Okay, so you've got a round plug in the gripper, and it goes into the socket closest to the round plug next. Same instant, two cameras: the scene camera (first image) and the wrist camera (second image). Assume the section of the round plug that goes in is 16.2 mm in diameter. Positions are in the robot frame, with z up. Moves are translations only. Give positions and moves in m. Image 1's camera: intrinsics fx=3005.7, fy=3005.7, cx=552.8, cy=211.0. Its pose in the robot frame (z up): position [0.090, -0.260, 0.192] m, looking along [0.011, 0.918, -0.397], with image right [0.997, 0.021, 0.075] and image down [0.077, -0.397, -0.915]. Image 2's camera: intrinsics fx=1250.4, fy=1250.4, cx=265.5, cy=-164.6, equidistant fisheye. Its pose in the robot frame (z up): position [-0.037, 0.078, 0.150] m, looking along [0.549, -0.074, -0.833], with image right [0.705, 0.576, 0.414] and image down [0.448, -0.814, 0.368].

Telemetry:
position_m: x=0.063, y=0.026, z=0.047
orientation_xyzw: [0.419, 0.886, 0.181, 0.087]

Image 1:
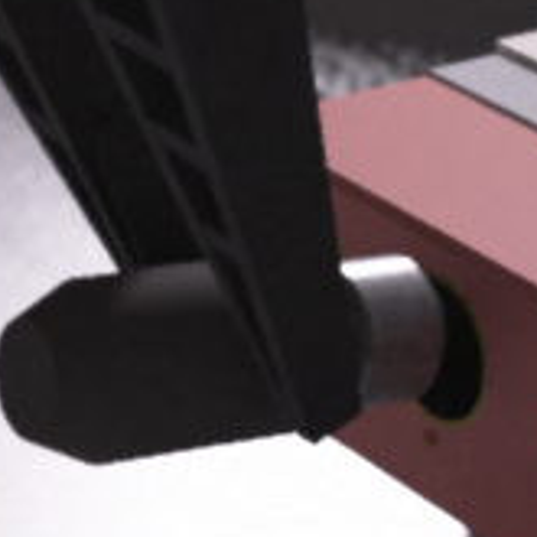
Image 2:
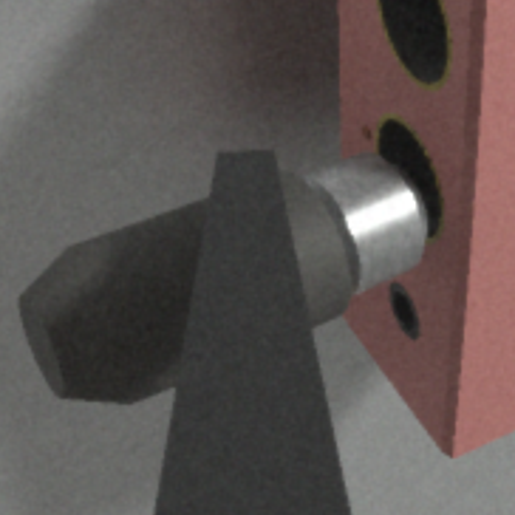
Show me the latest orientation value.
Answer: [0.419, 0.886, 0.181, 0.087]
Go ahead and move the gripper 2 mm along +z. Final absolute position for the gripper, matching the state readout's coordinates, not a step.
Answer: x=0.063, y=0.026, z=0.049
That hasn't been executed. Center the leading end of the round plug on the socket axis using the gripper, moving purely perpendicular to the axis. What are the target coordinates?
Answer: x=0.063, y=0.026, z=0.043
